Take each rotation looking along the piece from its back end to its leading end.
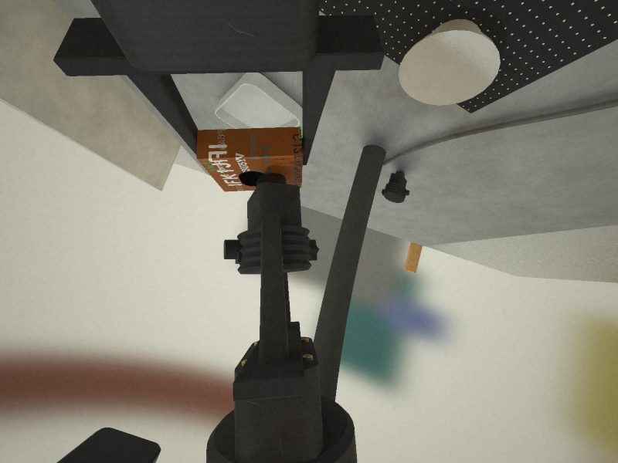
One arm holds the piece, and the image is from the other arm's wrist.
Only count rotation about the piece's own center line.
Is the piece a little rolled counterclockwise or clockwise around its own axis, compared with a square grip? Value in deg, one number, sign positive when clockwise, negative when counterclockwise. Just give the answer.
21
